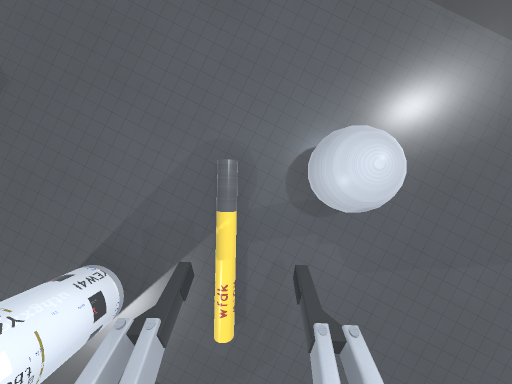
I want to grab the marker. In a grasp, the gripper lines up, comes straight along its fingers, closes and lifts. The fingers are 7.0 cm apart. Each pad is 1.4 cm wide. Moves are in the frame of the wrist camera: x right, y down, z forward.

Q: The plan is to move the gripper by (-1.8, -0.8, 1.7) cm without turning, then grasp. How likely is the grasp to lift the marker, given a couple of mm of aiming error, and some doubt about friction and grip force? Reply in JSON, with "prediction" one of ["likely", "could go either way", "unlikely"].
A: {"prediction": "likely"}

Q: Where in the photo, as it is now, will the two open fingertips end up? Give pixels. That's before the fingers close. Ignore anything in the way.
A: (178, 249) and (266, 251)

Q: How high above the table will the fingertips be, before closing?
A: 1.1 cm
